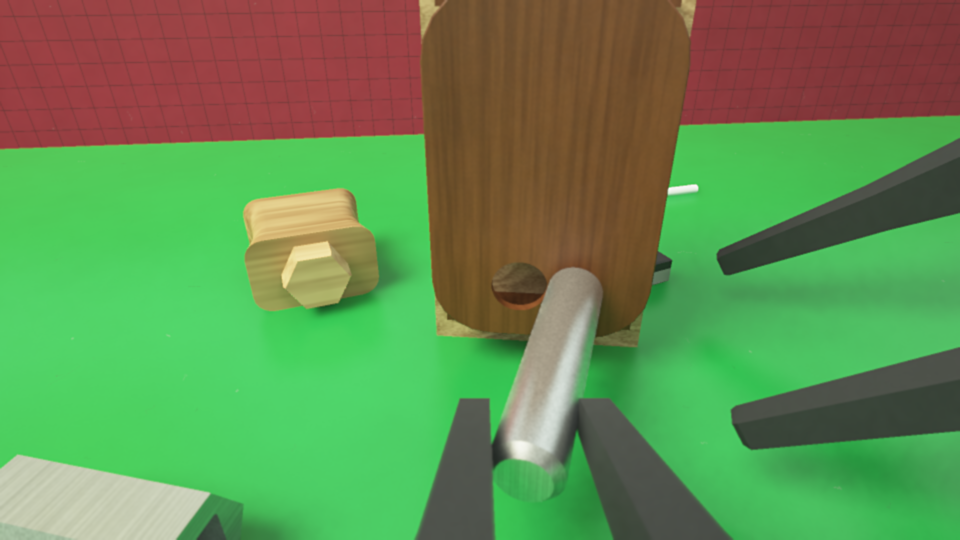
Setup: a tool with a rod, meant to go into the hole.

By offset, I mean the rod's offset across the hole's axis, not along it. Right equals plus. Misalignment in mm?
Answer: 15.7 mm
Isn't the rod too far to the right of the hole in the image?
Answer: Yes
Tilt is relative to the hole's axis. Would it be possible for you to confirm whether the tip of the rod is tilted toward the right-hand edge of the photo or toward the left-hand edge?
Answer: It is tilted toward the right-hand edge.
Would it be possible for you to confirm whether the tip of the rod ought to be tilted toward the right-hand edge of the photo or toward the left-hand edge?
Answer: It ought to be tilted toward the left-hand edge.
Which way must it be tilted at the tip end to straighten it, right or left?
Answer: left
